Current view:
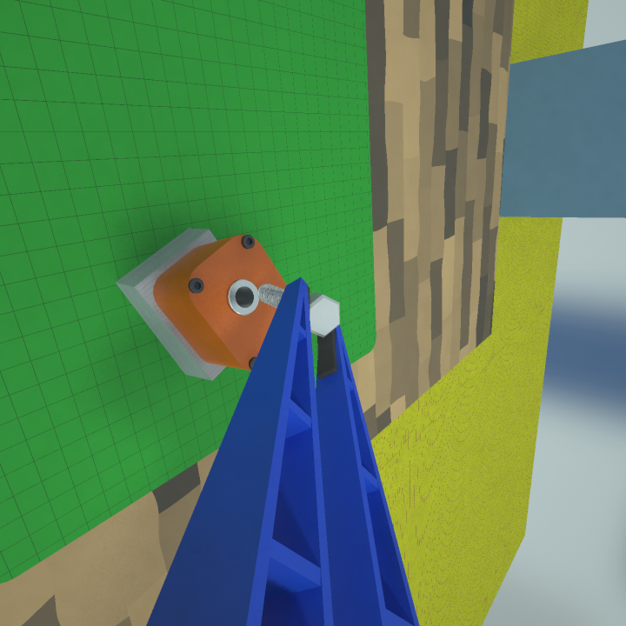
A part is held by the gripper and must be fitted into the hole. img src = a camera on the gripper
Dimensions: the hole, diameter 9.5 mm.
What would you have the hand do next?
Swing the part's back end 11° up in the image and 13° farther from the camera, pivoting on its tip. Move the part 1.2 mm down in the image and 1.6 mm closer to the camera. Then guide it straight in.
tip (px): (266, 292)
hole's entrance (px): (244, 297)
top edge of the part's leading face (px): (266, 283)
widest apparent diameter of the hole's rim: 22 px
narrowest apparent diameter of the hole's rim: 18 px
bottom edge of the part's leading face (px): (266, 301)
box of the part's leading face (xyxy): [257, 283, 274, 301]
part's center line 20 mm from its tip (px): (286, 301)
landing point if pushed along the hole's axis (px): (247, 294)
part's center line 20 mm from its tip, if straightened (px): (296, 290)
